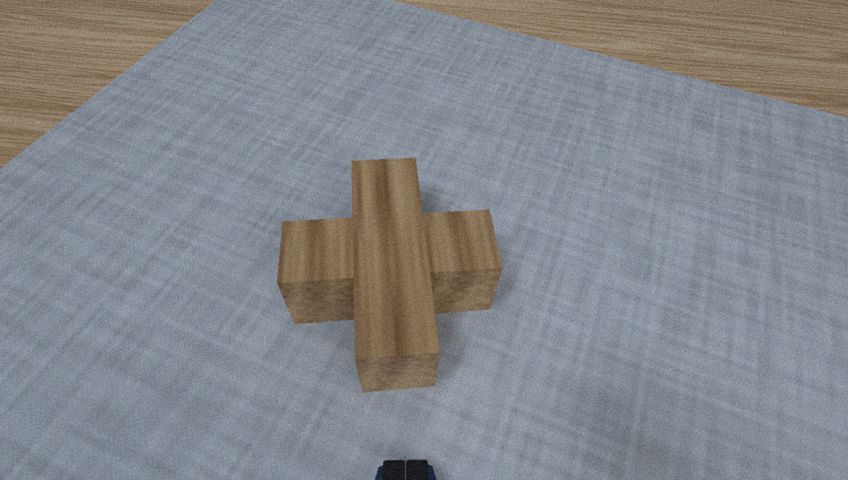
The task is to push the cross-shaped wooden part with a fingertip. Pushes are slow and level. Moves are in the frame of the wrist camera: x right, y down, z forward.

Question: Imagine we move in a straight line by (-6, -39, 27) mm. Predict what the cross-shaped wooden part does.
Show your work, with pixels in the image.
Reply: The push goes from (405, 469) to (392, 318).
In the image, it goes mostly up.
The center of mass is at (390, 267). Projected to the push's height, it's at (391, 281).
The push's line passes through the center of mass.
Pushing up, through the center of mass, slides it with almost no turn.
Answer: It slides along with almost no turn.

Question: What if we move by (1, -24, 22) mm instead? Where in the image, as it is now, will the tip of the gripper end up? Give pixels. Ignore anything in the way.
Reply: (412, 365)
